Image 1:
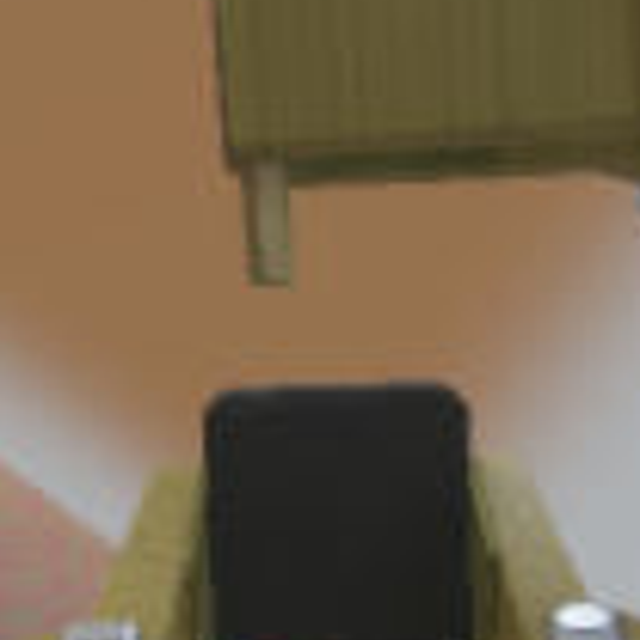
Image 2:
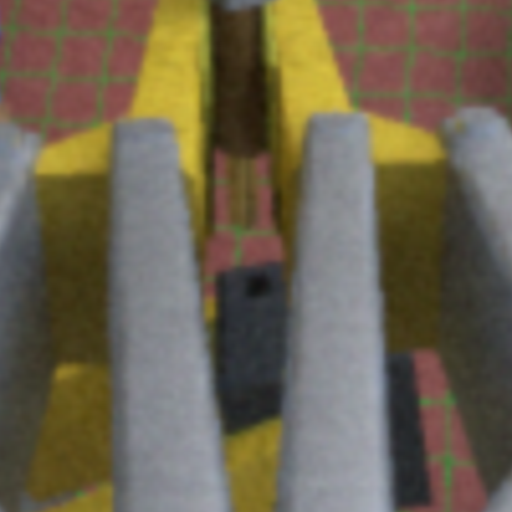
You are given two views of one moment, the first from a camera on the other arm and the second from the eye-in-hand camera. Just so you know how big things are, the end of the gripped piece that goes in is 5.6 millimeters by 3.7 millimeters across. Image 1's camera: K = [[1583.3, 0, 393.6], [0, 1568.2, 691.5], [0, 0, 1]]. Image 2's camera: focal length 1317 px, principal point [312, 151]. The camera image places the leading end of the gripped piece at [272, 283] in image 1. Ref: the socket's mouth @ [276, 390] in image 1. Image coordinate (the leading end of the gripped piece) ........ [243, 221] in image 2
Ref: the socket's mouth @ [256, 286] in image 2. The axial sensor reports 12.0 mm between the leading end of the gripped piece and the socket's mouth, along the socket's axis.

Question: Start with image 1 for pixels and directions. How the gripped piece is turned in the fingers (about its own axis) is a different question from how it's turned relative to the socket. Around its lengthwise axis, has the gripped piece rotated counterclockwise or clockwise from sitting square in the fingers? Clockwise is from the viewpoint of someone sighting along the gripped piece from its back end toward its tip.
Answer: Counterclockwise
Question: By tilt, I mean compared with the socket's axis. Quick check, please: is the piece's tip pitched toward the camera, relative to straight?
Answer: Yes
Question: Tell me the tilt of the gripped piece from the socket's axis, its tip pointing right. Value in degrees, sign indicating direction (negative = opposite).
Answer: +1.7
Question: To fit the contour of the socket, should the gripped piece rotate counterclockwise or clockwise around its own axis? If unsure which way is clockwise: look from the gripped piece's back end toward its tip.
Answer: Clockwise
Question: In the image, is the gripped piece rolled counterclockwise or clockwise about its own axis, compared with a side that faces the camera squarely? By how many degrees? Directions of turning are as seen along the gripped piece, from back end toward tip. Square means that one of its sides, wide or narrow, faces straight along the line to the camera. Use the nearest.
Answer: Can't tell exactly from this view: somewhere between 8.0 deg counterclockwise and 65.0 deg counterclockwise. I'd look again from closer, or from another side.
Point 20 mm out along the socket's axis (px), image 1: [268, 209]
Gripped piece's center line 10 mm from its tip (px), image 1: [266, 193]
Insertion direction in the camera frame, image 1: [0.03, 0.97, 0.22]
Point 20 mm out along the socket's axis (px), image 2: [234, 175]
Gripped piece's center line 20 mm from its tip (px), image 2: [239, 100]
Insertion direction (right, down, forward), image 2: [0.14, 0.87, 0.48]
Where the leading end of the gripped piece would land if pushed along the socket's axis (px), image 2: [256, 286]
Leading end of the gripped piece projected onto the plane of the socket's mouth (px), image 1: [277, 390]
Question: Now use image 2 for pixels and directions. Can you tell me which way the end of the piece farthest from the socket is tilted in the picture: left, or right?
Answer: Right
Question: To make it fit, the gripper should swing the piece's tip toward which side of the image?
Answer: Right
